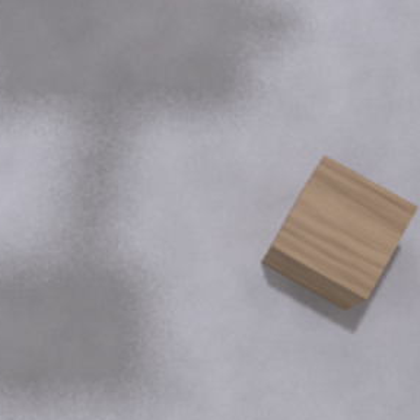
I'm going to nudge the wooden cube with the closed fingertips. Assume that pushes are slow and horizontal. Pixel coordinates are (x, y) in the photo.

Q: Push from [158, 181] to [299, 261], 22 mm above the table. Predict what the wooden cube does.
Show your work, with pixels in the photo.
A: In the photo, it goes mostly right.
The center of mass is at [335, 236]. Projected to the push's height, it's at [338, 233].
The push's line passes below the center of mass.
Pushing right, below the center of mass, turns it counterclockwise.
Answer: It slides, and turns counterclockwise by about 25° (seen from above).
